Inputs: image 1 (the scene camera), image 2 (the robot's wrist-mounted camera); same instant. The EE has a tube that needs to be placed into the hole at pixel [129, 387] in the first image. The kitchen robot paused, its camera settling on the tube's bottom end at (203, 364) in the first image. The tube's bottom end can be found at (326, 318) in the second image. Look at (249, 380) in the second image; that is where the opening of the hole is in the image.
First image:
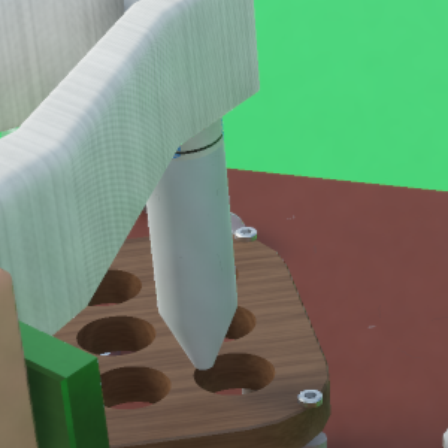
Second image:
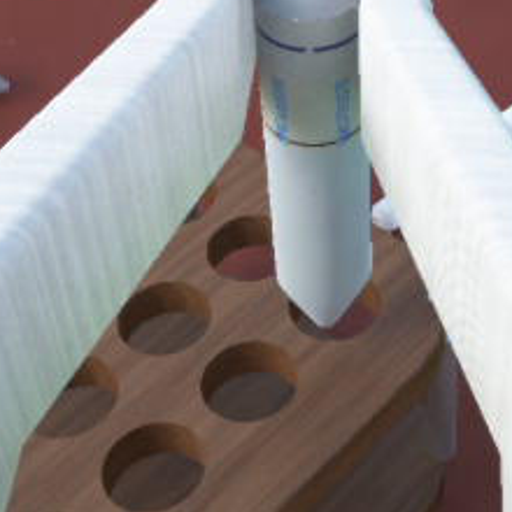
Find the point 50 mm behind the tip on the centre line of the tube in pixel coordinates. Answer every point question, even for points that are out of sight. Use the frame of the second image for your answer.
(314, 71)
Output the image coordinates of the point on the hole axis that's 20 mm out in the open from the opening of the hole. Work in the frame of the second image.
(236, 288)
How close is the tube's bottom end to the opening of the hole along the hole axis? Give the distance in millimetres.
5 mm
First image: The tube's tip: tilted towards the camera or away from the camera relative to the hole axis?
away
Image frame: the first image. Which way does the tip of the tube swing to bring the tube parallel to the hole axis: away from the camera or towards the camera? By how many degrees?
towards, 4 degrees
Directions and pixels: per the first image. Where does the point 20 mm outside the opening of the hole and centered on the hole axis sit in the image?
(120, 284)
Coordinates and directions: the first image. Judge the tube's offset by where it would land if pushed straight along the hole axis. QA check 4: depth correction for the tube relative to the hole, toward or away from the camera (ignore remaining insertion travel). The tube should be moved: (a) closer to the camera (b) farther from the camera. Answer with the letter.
b
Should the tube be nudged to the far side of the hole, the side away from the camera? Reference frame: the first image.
Yes
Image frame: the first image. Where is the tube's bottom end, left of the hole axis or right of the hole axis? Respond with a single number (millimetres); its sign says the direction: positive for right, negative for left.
13
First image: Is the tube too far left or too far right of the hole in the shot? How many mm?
Right, 13 mm
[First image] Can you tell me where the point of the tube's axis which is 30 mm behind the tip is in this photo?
(188, 210)
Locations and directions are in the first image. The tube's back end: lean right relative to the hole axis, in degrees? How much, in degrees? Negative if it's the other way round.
-1
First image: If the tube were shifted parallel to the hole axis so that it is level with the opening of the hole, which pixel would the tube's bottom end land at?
(205, 389)
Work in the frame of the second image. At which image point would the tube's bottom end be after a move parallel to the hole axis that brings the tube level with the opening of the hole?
(327, 339)
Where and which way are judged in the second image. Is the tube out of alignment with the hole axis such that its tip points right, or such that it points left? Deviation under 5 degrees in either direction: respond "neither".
neither
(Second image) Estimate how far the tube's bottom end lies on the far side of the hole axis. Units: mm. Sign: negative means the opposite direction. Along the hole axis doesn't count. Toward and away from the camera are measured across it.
5
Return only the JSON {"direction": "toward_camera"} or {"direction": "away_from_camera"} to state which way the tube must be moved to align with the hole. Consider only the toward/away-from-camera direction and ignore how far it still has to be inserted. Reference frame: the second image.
{"direction": "toward_camera"}
